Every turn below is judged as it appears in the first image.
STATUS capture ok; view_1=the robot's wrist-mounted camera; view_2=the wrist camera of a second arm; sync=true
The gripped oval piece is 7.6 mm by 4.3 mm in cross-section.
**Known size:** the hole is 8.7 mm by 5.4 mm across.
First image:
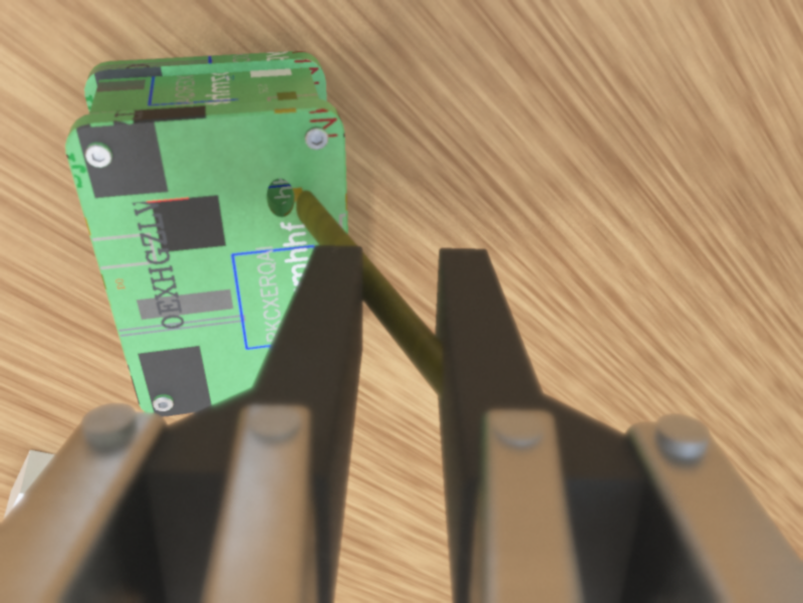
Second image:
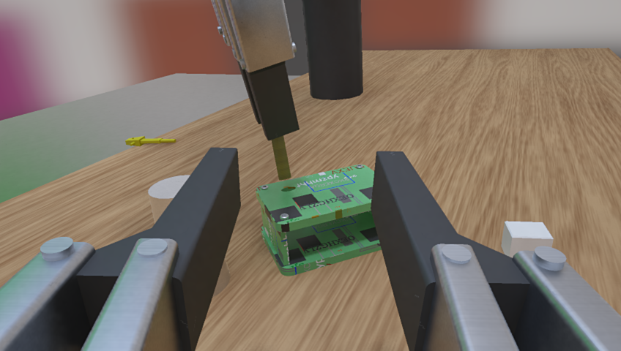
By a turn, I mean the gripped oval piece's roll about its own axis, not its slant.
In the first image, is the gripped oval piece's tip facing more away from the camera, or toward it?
Away
